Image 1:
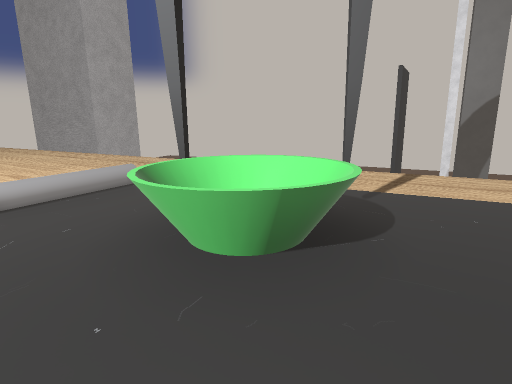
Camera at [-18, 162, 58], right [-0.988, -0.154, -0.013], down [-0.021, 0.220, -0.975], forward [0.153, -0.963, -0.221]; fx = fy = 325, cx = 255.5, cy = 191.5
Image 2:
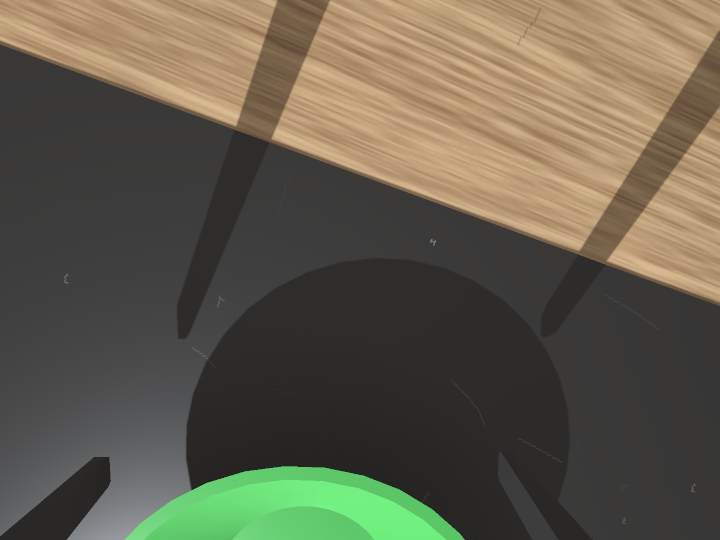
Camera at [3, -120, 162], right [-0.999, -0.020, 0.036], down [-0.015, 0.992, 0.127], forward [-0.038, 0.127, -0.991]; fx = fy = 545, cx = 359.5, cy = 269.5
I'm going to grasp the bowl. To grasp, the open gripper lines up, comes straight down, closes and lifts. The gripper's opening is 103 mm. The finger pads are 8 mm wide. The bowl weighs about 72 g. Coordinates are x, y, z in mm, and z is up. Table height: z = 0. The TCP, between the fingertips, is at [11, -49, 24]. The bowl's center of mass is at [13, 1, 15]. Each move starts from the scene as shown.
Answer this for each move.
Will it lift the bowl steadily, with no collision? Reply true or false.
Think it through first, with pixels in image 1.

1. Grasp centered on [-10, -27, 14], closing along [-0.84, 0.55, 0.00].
Open fingertips: [231, 184] and [377, 210]
Their height above the table: 14 mm
Way in: clear.
The fingers overlap it by 21 mm from their tips.
They meet a corner or a slope.
That's too steep for friction to hold.
Answer: false

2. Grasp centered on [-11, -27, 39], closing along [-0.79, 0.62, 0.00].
Open fingertips: [236, 148] and [379, 161]
Their height above the table: 39 mm
Way in: clear.
Between the pads: nothing. They close 4 mm short of it.
Answer: false
